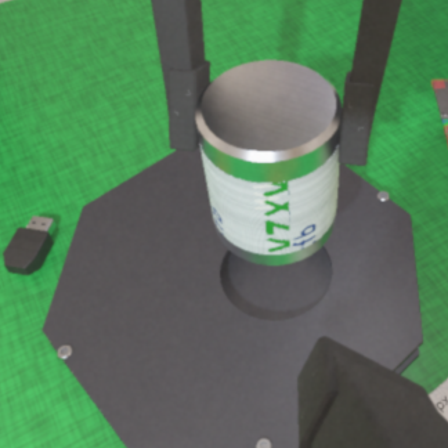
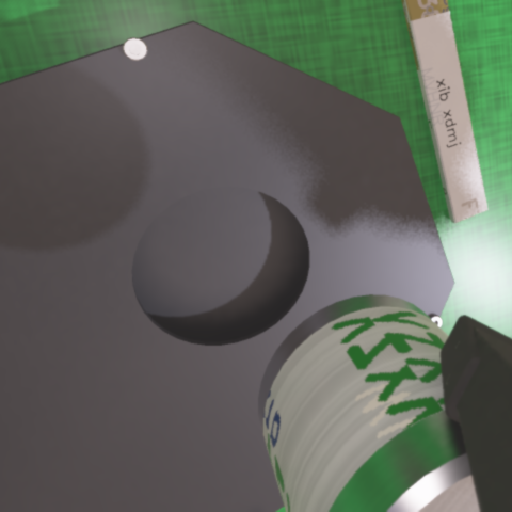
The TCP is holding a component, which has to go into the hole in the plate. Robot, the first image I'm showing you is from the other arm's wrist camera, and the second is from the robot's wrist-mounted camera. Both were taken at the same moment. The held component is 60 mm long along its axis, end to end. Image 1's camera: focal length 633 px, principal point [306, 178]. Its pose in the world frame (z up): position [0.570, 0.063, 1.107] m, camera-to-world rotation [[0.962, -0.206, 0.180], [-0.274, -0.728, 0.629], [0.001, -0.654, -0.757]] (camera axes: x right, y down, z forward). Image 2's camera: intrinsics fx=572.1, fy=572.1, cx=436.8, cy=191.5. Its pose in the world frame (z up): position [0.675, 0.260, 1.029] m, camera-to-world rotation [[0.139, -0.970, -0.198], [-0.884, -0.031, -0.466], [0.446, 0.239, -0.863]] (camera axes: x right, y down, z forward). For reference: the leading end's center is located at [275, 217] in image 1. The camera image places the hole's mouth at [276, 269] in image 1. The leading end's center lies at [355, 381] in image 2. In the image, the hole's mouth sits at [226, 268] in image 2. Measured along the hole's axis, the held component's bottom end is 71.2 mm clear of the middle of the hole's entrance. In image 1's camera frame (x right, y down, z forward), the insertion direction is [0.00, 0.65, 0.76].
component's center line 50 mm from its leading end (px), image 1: [269, 125]
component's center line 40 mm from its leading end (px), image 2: [425, 495]
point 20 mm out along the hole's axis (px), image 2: [235, 291]
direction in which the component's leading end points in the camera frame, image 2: [-0.45, -0.24, 0.86]
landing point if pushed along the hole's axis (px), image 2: [290, 275]
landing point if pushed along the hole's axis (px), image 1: [280, 308]

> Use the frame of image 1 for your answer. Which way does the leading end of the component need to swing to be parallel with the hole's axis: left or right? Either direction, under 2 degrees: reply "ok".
ok

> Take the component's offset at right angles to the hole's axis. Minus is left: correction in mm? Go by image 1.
-1.0 mm

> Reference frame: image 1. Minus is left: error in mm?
1.0 mm

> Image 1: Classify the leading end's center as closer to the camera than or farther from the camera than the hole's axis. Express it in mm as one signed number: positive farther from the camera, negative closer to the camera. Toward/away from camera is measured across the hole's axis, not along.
-21.5

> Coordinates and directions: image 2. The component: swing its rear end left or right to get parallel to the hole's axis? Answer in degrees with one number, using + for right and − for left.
0.0
